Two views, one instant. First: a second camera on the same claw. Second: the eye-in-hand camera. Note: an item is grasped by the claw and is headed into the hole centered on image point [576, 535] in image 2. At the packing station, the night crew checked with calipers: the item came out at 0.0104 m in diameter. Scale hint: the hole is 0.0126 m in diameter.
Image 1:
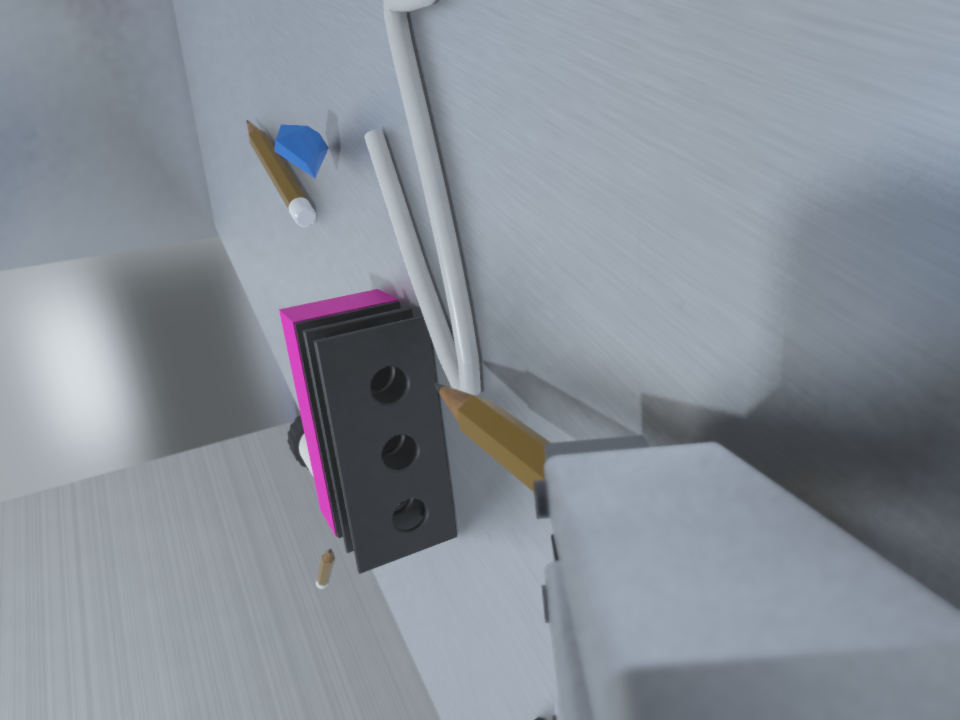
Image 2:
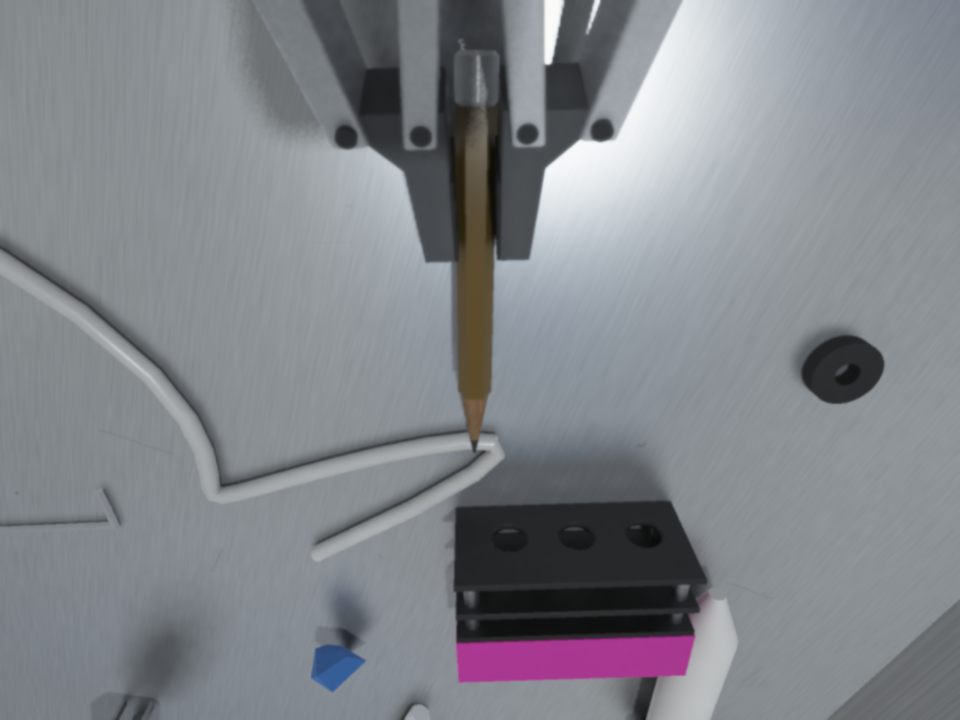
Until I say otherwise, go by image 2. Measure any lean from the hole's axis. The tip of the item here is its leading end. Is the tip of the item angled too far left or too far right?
Too far left
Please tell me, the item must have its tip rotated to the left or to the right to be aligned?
To the right.
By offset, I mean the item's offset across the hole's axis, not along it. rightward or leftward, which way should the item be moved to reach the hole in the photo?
rightward
